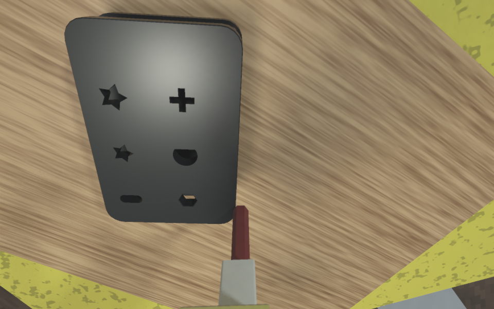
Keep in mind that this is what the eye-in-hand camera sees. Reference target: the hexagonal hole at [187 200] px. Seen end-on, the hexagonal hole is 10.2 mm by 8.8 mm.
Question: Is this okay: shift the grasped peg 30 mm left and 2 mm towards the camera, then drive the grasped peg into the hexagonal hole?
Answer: Not yet. Roll the grasped peg 5° clockwise, as seen from its tail end. Then make that move, and guide it straight in.
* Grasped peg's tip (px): (240, 210)
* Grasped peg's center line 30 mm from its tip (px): (240, 252)
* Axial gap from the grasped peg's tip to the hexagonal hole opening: 2 mm
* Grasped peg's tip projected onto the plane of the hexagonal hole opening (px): (240, 208)
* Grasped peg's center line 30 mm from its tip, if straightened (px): (241, 252)
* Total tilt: 1°
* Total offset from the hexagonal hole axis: 30 mm
